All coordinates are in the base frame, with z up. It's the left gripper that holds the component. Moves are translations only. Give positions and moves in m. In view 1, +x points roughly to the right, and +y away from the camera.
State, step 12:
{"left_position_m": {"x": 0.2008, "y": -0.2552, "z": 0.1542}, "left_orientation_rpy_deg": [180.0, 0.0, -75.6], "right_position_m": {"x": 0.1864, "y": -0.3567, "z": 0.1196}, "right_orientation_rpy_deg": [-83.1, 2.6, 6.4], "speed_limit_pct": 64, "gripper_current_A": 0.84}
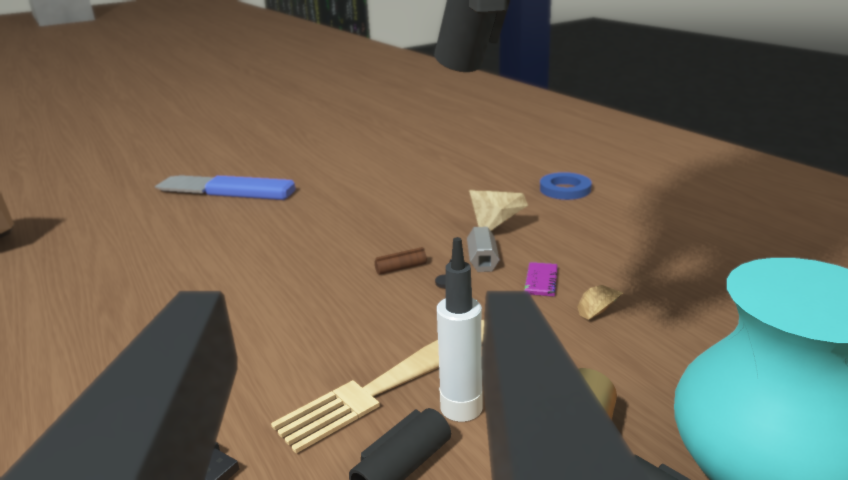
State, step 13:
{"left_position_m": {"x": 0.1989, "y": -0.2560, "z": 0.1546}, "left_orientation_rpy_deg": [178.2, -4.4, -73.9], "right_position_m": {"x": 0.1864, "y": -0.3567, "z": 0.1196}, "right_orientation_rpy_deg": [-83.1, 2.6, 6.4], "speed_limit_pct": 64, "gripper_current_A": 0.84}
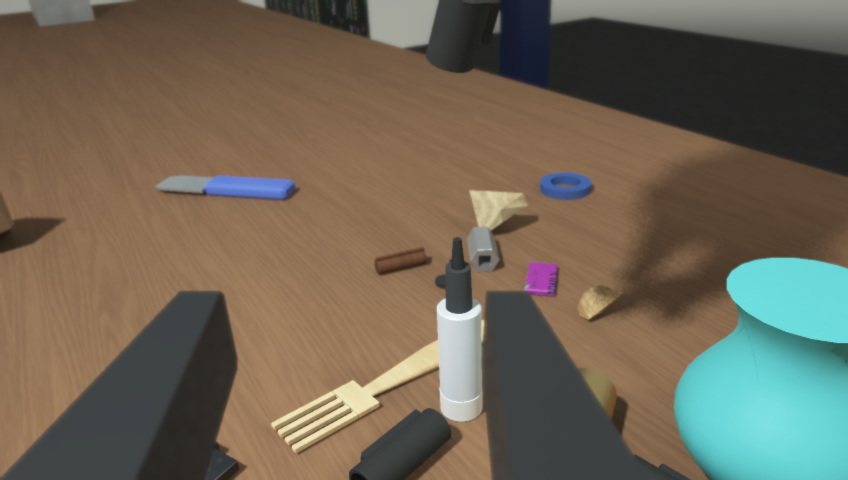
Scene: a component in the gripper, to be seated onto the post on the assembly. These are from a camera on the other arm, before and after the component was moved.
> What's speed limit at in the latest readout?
64%

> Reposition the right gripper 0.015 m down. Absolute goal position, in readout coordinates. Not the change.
{"x": 0.1864, "y": -0.3567, "z": 0.1046}

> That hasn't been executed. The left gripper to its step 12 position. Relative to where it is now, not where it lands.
{"x": 0.0019, "y": 0.0008, "z": -0.0004}
